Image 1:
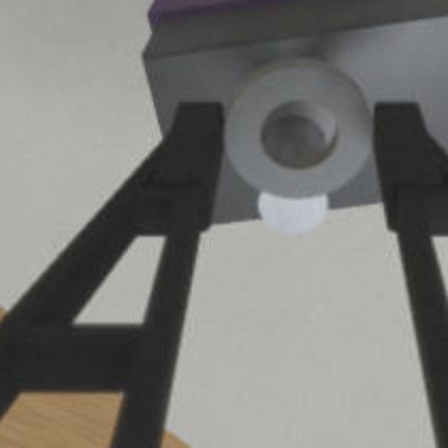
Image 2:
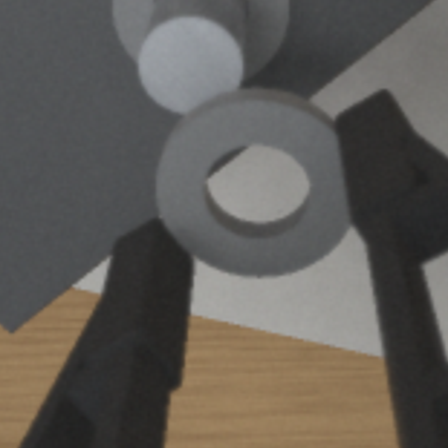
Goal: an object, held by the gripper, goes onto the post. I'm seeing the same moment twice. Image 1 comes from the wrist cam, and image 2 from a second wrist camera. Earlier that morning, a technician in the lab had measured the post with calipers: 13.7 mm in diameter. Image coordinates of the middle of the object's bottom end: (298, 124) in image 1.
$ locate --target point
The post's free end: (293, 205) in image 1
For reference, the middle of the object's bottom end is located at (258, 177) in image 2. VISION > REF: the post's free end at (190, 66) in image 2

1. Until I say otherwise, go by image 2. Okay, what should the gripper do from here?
Tilt the object's back end 2° right, pivoting on its leading end. Shift the object 10.3 mm left and 15.2 mm closer to the camera. Then guide it straight on.
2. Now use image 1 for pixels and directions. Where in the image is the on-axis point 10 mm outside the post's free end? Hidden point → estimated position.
(292, 234)
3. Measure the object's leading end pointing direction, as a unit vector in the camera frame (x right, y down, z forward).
[-0.05, -0.41, 0.91]
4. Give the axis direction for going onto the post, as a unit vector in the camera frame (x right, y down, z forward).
[0.00, -0.41, 0.91]
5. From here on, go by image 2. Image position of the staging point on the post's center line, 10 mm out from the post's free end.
(185, 94)
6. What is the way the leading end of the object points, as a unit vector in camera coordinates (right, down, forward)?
[0.04, -0.44, 0.90]
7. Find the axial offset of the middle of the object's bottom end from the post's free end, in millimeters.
0.9
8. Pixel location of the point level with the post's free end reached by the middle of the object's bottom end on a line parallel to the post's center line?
(258, 174)
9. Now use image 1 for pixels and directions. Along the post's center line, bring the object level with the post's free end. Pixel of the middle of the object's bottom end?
(298, 122)
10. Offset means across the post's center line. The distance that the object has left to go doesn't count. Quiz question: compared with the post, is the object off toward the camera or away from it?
Toward it
